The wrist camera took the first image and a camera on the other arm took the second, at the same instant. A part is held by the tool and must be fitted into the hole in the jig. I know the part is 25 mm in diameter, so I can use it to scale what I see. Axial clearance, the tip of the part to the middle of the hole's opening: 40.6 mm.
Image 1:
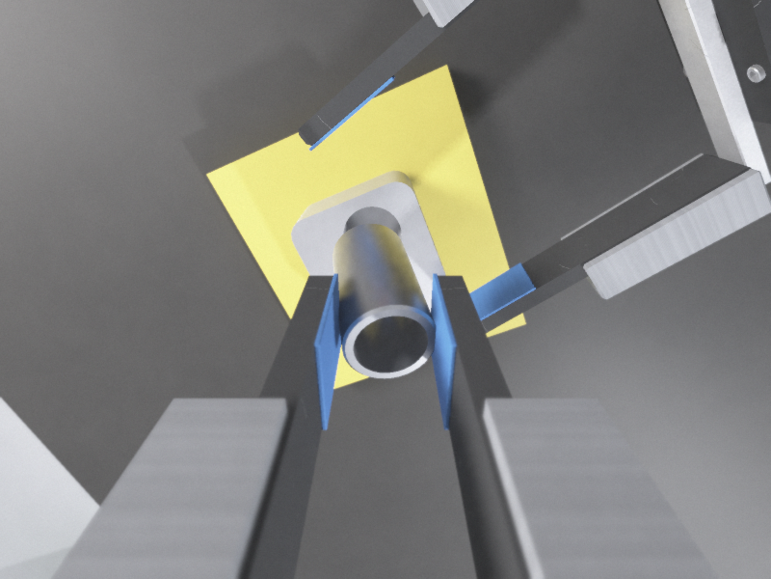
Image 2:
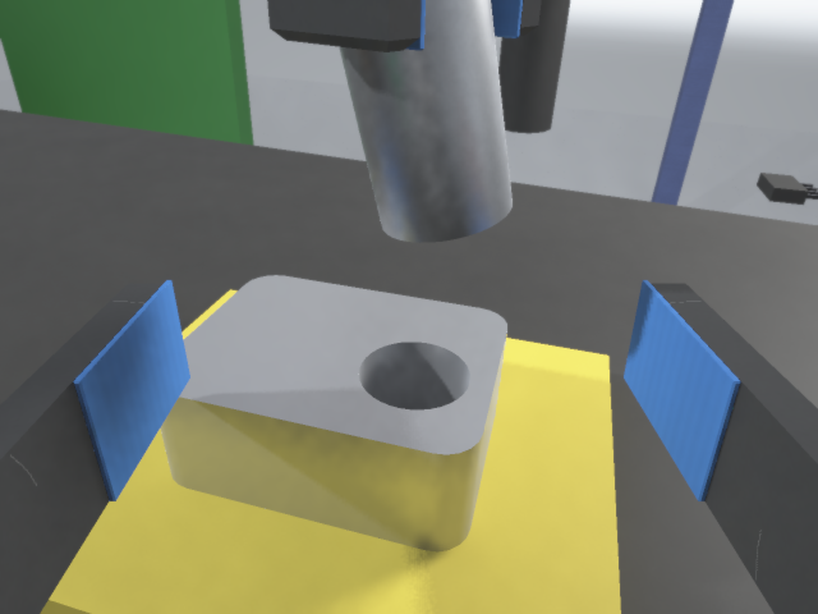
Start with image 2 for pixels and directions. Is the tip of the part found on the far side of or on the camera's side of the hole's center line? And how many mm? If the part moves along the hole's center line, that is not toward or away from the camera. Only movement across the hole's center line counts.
camera's side, 3 mm
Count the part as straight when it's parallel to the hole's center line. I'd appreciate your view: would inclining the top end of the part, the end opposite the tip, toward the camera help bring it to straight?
No
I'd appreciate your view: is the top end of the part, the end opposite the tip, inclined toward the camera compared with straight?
Yes
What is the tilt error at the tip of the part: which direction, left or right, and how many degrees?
Right, 13°
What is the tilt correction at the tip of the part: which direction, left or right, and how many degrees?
Left, 13°
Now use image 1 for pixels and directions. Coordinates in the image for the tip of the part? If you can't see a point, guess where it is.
[368, 256]
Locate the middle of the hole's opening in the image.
[372, 235]
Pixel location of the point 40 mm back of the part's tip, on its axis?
[387, 331]
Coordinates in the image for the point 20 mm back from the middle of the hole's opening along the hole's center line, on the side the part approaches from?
[371, 250]
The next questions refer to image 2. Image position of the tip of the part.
[446, 211]
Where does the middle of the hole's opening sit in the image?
[414, 373]
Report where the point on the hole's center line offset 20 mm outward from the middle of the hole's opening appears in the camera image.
[418, 297]
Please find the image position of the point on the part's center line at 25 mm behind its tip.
[422, 75]
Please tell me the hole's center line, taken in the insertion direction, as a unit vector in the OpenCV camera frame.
[-0.03, 0.86, 0.50]
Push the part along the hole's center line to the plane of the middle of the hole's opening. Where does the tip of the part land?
[433, 382]
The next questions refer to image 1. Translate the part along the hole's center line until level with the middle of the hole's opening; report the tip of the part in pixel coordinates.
[372, 223]
